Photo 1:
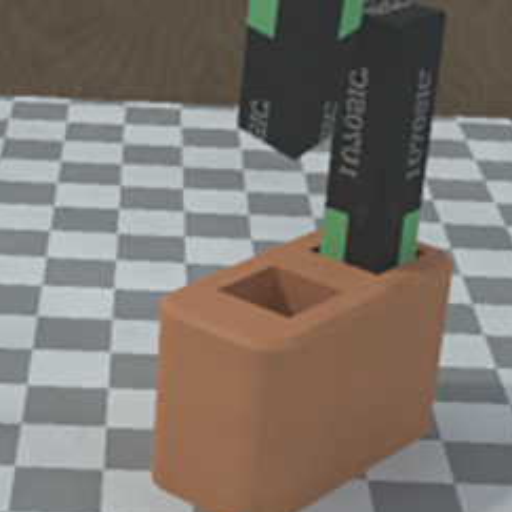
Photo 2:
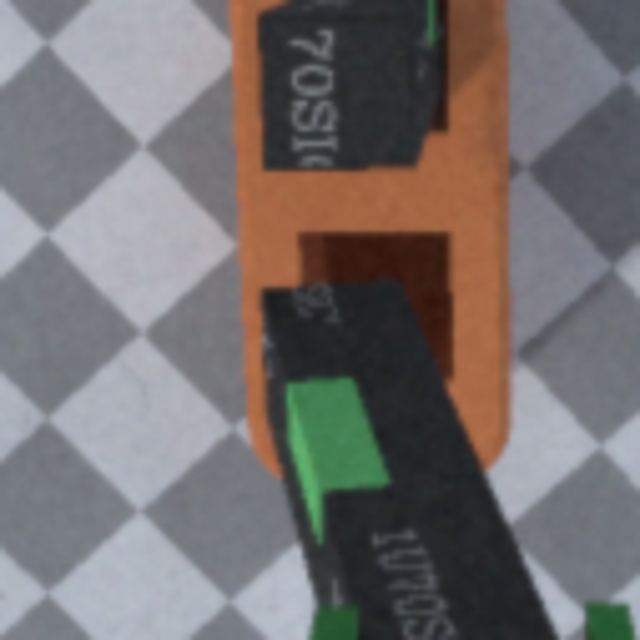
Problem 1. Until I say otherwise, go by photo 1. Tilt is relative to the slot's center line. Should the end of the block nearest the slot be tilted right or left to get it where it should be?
right

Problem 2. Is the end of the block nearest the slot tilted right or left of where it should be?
left

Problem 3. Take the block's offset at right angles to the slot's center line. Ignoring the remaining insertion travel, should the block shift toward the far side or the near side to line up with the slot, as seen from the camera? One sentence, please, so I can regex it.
It should shift toward the near side.

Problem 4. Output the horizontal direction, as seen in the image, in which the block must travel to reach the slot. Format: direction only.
right

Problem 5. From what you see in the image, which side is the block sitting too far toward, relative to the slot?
The left

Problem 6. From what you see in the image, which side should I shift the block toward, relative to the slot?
The right

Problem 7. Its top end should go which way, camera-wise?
Away from the camera.

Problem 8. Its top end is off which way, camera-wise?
Toward the camera.
